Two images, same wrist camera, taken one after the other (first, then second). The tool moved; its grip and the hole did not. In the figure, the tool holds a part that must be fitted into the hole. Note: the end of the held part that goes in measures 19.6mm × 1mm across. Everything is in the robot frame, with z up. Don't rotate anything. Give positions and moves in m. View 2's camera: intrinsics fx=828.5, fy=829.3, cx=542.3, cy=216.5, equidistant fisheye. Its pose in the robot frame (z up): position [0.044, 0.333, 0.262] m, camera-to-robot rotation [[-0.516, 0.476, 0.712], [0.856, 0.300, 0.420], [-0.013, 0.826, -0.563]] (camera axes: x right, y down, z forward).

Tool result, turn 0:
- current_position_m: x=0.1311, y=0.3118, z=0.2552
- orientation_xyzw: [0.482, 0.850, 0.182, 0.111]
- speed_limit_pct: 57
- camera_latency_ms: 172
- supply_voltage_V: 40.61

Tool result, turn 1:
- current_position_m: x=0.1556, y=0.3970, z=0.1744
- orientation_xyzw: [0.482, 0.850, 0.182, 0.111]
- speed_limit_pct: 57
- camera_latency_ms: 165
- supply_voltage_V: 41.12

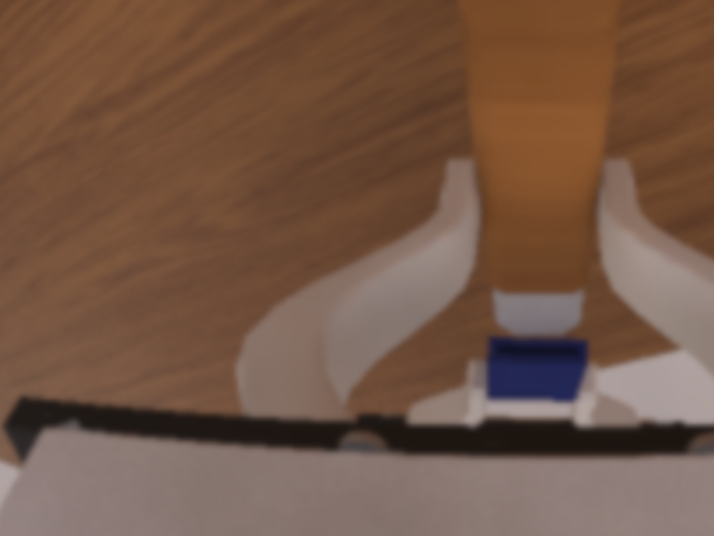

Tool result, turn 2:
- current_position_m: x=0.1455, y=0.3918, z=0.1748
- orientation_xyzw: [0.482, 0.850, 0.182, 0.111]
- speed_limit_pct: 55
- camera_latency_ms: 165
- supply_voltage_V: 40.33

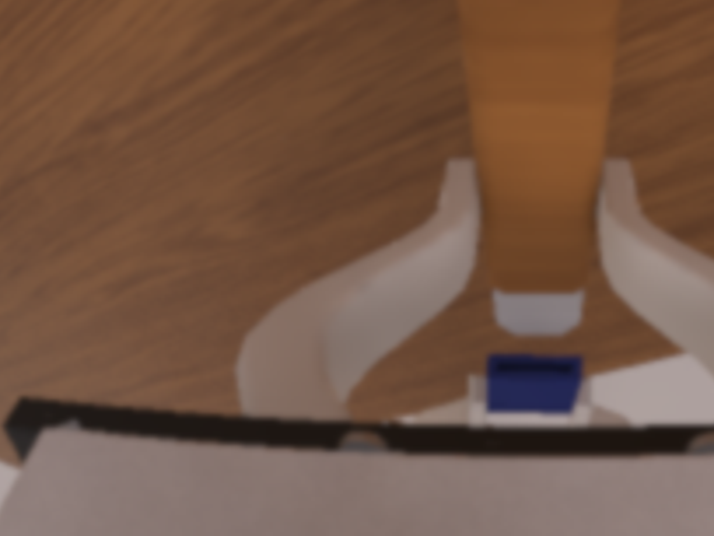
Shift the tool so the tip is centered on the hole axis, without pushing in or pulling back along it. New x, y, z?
x=0.1452, y=0.3924, z=0.1748
